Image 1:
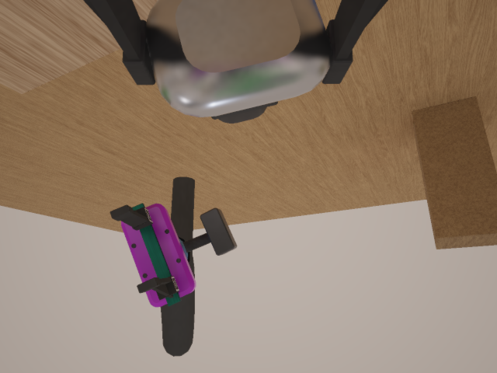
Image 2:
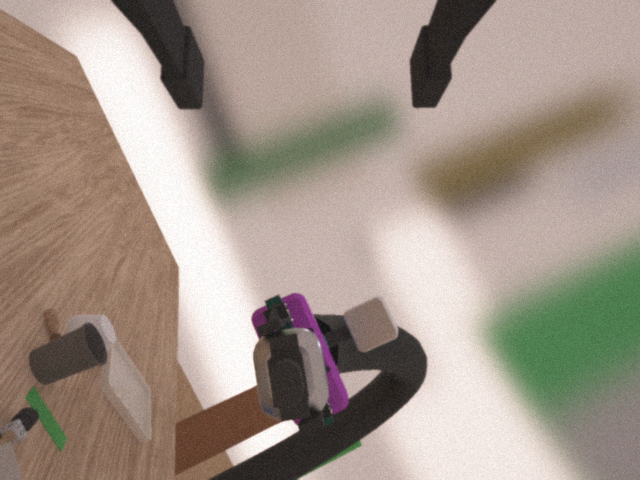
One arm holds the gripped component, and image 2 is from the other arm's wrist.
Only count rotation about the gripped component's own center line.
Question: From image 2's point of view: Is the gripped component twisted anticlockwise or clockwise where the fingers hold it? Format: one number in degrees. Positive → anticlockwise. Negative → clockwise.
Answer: -14
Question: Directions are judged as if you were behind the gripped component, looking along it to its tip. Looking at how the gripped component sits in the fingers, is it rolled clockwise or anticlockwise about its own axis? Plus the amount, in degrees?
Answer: anticlockwise, 14 deg
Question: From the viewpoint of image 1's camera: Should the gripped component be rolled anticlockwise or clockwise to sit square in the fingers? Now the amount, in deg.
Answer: clockwise, 14 deg
